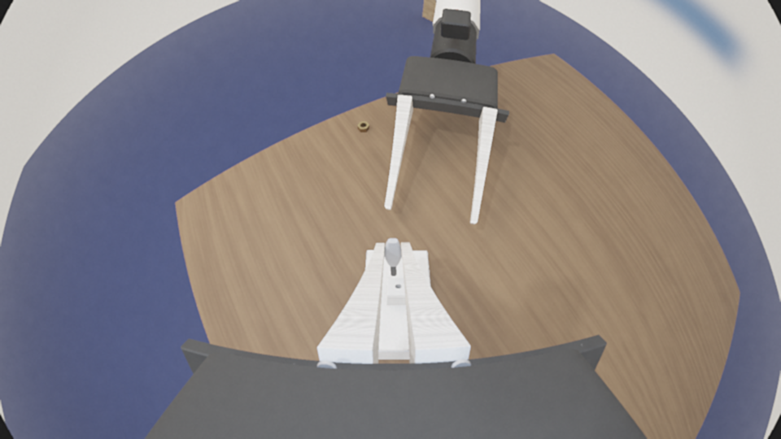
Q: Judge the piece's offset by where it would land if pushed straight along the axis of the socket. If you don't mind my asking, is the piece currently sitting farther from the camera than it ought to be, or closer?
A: farther
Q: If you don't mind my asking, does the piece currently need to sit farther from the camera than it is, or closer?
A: closer
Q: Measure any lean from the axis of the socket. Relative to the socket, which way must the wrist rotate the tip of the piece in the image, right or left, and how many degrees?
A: Left, 3 degrees
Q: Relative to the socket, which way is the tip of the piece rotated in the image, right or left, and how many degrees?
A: Right, 3 degrees
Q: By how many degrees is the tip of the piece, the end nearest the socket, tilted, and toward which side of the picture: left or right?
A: 3° to the right
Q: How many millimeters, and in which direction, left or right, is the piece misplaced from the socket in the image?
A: 5 mm, left
